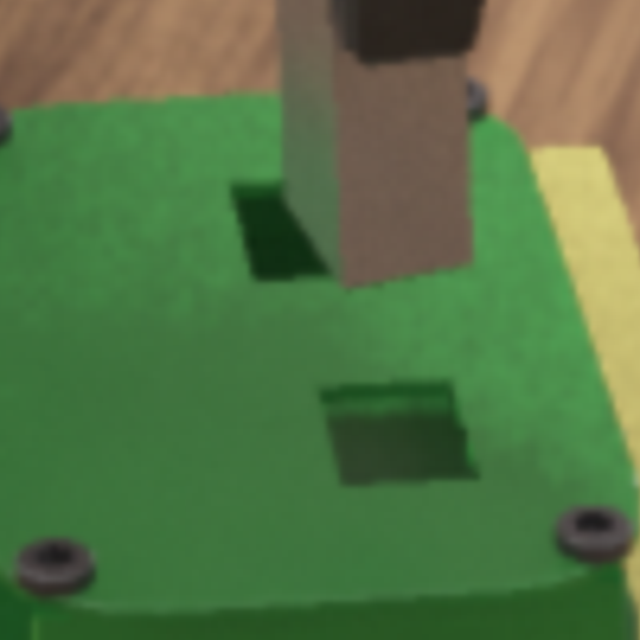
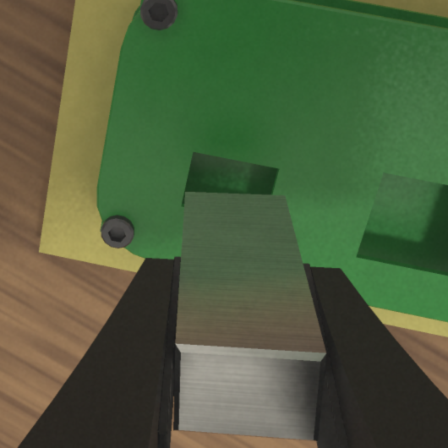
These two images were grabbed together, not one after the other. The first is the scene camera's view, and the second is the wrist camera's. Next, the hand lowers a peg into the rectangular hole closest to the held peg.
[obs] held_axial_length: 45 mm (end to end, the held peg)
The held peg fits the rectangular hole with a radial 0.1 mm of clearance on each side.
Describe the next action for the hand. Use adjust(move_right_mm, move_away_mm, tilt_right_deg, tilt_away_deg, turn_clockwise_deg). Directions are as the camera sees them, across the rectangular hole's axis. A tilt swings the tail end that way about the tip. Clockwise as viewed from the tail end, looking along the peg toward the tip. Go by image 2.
adjust(-0.3, 1.8, -1, 3, 10)
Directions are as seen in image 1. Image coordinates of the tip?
[378, 237]
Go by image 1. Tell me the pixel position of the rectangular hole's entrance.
[397, 432]
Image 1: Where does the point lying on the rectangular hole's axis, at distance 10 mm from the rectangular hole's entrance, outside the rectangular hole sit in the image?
[398, 325]
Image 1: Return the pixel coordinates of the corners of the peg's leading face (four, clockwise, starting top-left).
[294, 206], [408, 185], [463, 267], [347, 290]
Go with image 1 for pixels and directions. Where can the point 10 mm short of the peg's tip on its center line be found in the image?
[373, 128]
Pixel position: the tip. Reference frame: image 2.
[233, 224]
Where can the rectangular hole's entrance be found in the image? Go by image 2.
[229, 188]
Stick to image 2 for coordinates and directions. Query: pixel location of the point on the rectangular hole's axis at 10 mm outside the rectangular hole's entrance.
[230, 211]
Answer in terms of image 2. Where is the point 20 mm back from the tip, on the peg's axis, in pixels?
[238, 283]
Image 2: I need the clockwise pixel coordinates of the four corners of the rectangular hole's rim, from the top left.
[193, 151], [279, 168], [264, 223], [181, 206]
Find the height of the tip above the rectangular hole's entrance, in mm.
18.4
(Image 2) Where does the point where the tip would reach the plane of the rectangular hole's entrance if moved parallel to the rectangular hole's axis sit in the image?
[230, 179]
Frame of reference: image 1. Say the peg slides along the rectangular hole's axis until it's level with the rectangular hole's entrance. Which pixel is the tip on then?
[375, 434]
